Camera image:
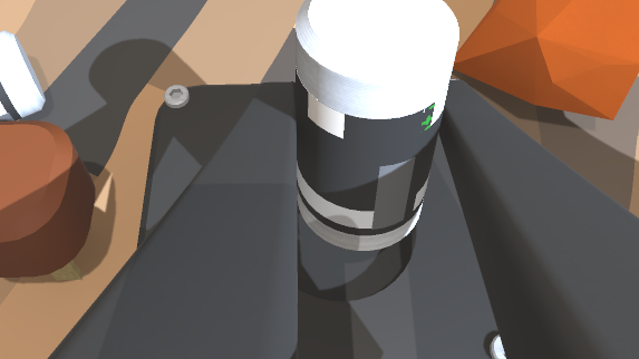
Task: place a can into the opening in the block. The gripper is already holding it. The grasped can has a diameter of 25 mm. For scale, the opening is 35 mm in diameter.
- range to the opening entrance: 15.1 cm
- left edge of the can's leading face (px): x=307, y=194
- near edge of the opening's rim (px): x=329, y=300
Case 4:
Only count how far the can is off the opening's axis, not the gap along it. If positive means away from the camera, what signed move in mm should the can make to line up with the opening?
+2 mm
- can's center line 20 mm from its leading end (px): x=365, y=137
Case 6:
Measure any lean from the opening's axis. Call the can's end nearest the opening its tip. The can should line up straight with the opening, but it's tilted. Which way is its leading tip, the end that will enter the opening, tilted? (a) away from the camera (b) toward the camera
b
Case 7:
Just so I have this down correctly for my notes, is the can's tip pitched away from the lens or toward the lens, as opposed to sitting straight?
Toward
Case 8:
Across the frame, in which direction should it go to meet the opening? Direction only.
left
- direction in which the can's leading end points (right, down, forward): [0.00, 0.72, 0.69]
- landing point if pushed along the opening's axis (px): x=354, y=234
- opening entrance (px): x=338, y=223
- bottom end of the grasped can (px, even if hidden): x=358, y=200
